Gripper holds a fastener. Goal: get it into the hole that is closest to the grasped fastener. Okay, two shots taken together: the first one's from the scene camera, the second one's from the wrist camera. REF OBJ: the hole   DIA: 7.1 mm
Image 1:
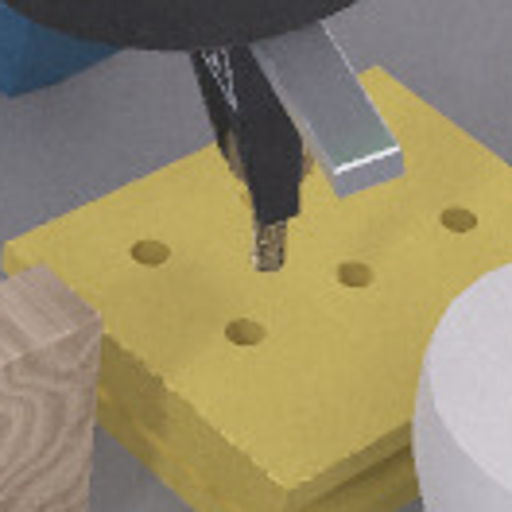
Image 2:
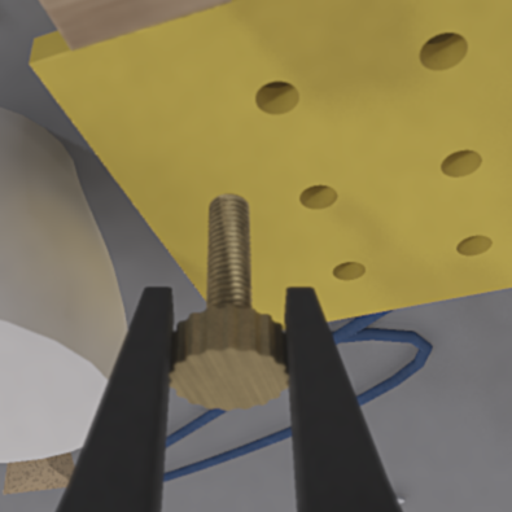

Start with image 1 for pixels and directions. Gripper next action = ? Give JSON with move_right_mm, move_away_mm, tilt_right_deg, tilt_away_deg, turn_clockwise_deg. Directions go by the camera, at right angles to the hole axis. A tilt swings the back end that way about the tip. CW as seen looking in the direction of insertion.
{"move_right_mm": -2.4, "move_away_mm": 7.5, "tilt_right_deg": 4, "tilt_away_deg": 2, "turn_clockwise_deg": 0}
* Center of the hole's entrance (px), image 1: (245, 332)
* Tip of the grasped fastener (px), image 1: (267, 262)
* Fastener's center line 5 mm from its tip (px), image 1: (268, 240)
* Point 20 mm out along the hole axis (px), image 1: (255, 245)
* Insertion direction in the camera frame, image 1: [-0.13, 0.80, 0.58]
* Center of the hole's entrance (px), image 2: (277, 98)
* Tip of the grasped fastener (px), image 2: (229, 207)
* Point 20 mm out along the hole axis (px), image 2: (282, 194)
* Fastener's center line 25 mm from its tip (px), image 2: (229, 356)
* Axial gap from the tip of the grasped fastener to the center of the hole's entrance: 0.023 m
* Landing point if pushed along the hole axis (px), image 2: (228, 93)
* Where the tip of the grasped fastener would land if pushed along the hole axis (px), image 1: (255, 362)
